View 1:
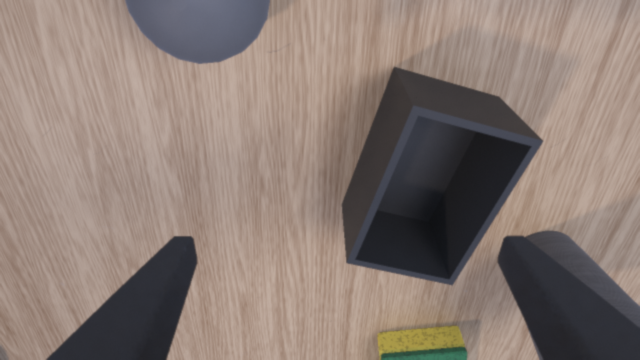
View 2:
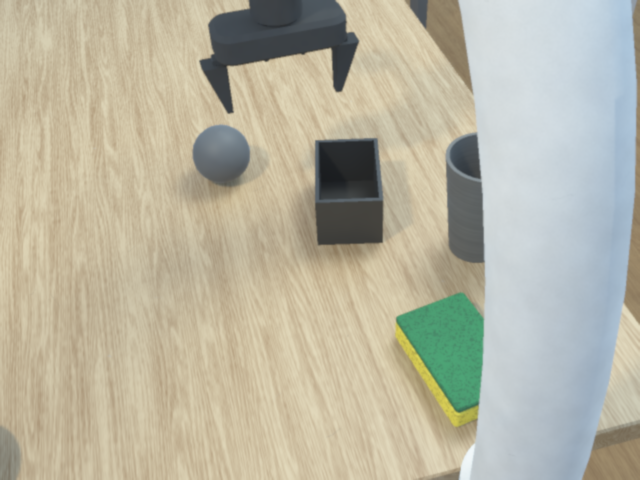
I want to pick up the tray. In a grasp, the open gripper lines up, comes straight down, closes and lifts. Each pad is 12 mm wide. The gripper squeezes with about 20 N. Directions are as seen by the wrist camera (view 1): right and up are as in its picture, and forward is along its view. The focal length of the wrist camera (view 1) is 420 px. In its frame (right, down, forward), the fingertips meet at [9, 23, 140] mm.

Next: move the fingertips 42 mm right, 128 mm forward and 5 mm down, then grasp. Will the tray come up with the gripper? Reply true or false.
true

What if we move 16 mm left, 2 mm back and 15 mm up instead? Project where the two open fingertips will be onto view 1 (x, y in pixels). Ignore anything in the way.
[143, 203] and [453, 203]

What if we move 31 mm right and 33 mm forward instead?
[295, 235] and [541, 235]

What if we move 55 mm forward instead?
[230, 229] and [449, 229]

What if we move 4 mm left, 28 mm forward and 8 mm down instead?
[206, 256] and [460, 256]

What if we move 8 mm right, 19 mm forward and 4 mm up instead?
[230, 228] and [499, 228]

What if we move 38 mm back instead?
[148, 274] and [567, 273]

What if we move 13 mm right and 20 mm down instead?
[234, 308] and [538, 307]

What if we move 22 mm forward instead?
[212, 239] and [475, 239]
